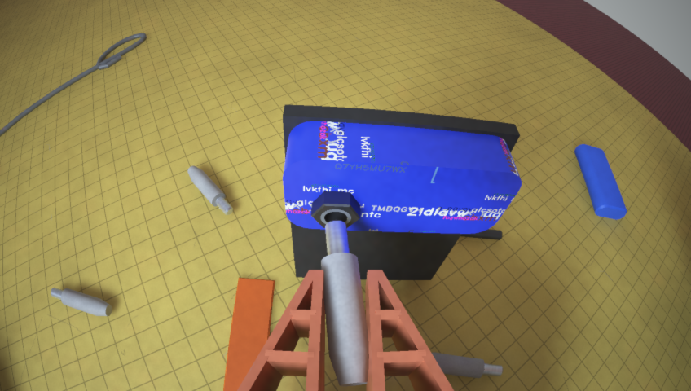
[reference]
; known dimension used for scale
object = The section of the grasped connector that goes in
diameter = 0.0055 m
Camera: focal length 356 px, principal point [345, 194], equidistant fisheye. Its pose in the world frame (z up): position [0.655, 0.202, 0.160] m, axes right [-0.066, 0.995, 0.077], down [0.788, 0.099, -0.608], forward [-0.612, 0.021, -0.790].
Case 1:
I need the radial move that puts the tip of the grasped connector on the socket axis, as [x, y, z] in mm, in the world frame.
[0.0, 0.1, 0.0]
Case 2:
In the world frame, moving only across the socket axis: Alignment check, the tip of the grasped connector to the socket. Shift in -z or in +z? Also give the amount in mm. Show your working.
Move right ≈ 0.1 mm, along [-0.07, 1.00, 0.04]
Move away from the camera ≈ 0.0 mm, along [0.00, 0.04, -1.00]
z: 0.1 × 0.04 + 0.0 × -1.0 = 0.0 mm
=> 0.0 mm
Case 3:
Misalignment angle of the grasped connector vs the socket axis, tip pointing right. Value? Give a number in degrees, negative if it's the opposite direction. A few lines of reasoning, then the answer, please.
Tip at [335, 223]
30 mm back along its center line: [347, 335]
If it were straight, that would be at [333, 335]
The difference has a component of 14.2 px right
At about 4.49 px/mm, that's 14.2 / 4.49 = 3.2 mm
Its tail end leans asin(3.2 / 30) = 6° that way, so its tip points left
=> -6
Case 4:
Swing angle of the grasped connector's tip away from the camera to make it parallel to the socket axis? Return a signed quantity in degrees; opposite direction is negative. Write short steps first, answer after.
Tip at [335, 223]
30 mm back along its center line: [347, 335]
If it were straight, that would be at [333, 335]
The difference has a component of 0.2 px away from the camera
At about 1.12 px/mm, that's 0.2 / 1.12 = 0.2 mm
Its tail end leans asin(0.2 / 30) = 0° that way
=> 0
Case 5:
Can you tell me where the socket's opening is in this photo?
[335, 218]
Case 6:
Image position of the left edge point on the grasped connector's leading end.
[328, 224]
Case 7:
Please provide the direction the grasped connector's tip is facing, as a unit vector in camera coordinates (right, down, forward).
[-0.11, -0.79, 0.60]
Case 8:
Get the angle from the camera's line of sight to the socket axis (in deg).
56°
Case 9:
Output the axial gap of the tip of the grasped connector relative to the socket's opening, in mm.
1.8 mm
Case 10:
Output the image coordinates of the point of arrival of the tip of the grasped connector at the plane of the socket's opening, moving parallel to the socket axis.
[335, 218]
